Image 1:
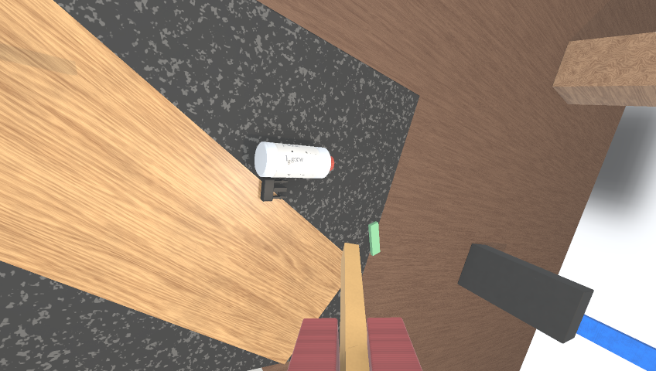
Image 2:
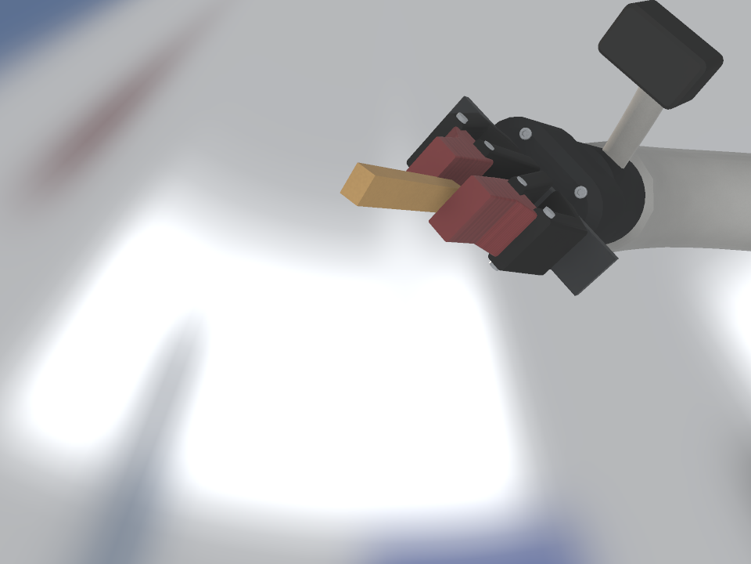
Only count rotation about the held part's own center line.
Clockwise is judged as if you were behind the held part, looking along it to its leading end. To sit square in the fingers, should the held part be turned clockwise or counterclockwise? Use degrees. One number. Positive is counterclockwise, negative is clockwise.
12
